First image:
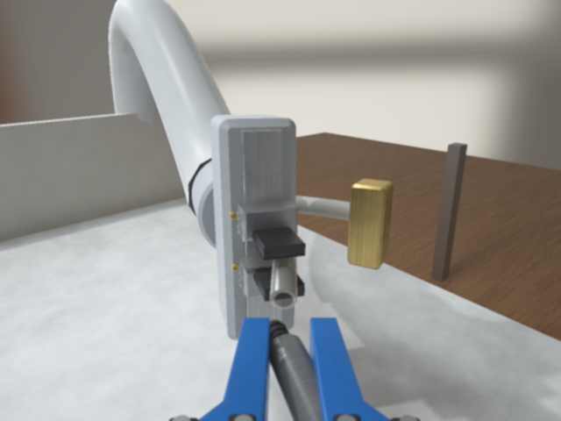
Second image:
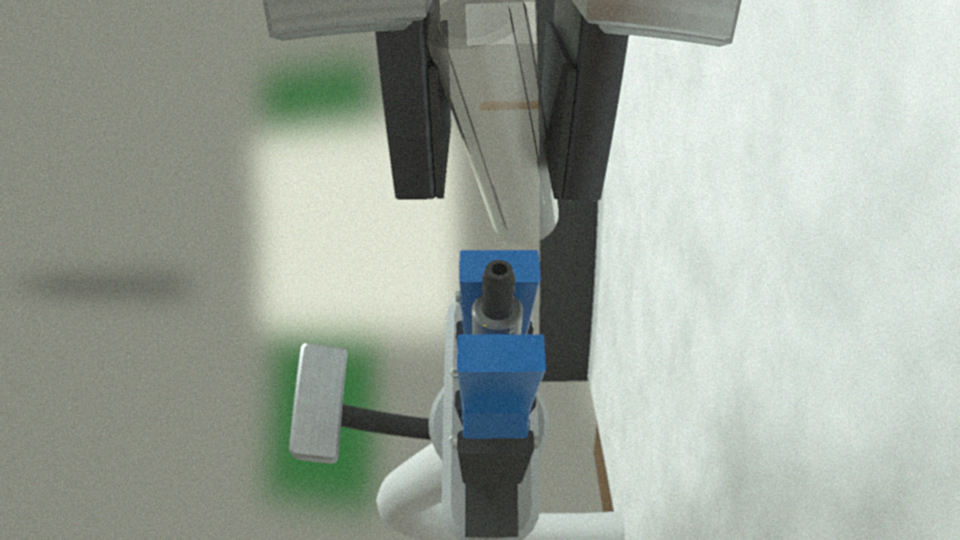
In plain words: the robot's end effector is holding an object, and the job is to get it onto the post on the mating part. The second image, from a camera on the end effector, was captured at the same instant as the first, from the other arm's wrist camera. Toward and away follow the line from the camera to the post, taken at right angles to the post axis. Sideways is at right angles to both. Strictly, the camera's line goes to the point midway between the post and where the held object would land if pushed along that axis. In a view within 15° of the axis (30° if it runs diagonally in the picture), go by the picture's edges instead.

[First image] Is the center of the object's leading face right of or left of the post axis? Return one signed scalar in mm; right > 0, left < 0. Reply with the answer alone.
9.0
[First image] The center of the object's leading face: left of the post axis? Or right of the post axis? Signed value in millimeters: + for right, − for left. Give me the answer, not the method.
9.0
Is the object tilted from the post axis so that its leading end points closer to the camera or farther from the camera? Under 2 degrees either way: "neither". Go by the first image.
farther
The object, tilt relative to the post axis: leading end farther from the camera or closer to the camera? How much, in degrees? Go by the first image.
farther, 4 degrees
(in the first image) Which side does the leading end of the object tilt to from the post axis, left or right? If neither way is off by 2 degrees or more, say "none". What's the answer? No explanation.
left
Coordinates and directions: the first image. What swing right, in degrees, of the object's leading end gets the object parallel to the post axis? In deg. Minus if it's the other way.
21
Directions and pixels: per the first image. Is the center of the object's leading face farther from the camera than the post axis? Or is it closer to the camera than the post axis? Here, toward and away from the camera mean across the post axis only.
farther
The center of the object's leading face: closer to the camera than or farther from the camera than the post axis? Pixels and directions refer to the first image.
farther
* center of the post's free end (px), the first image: (274, 326)
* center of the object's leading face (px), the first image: (283, 299)
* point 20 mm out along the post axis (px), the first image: (262, 302)
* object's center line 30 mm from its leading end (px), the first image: (284, 262)
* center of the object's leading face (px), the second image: (524, 215)
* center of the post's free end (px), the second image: (499, 269)
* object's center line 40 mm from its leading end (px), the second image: (482, 47)
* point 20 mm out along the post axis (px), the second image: (501, 203)
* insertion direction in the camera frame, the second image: [0.00, 0.70, 0.71]
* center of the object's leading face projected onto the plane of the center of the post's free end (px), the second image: (517, 305)
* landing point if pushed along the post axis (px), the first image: (301, 330)
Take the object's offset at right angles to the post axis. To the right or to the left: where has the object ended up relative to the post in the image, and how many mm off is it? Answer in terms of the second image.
To the right, 4.8 mm
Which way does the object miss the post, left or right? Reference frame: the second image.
right
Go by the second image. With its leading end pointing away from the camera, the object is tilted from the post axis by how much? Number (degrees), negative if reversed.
19
